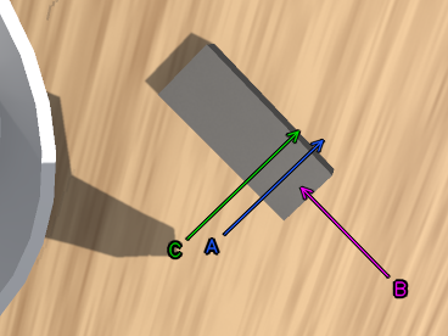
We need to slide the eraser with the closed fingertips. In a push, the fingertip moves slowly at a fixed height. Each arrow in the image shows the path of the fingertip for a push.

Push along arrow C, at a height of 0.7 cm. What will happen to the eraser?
It slides, and turns counterclockwise by about 50° (seen from above).
